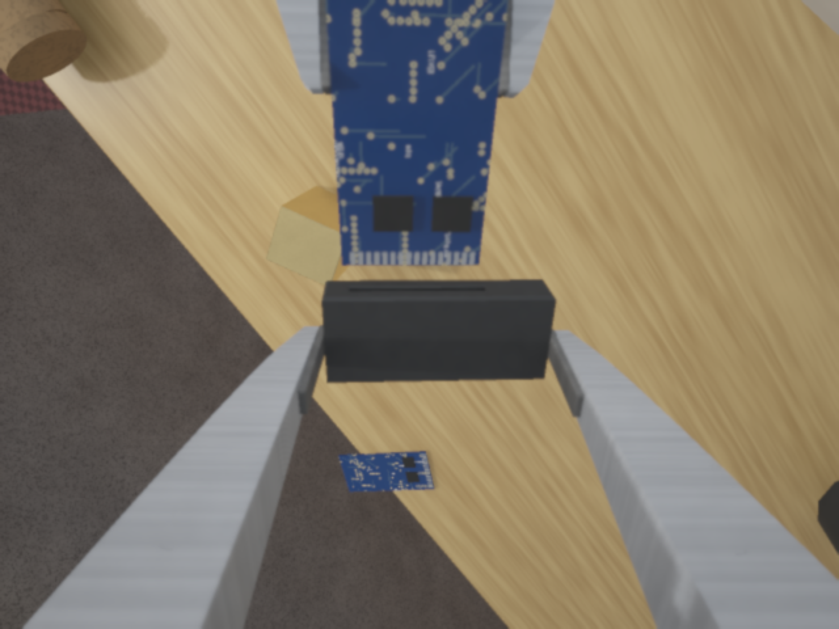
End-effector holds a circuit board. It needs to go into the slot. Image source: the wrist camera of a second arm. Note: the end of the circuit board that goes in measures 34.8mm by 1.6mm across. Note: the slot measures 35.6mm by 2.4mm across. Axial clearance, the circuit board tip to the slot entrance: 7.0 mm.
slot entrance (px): (417, 288)
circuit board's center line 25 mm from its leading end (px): (413, 169)
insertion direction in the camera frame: [-0.02, 0.89, 0.46]
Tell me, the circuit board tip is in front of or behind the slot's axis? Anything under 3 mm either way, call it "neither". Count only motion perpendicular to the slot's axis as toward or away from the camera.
neither
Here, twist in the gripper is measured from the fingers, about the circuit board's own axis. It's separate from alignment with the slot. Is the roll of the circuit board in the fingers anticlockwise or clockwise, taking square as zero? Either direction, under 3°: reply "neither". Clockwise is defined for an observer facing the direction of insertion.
neither
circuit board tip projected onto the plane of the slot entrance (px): (410, 289)
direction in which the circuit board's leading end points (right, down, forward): [-0.03, 0.80, 0.60]
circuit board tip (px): (410, 264)
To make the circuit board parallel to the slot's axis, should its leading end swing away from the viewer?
no
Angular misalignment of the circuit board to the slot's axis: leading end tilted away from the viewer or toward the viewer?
away
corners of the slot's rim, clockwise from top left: (349, 286), (484, 285), (486, 289), (349, 290)
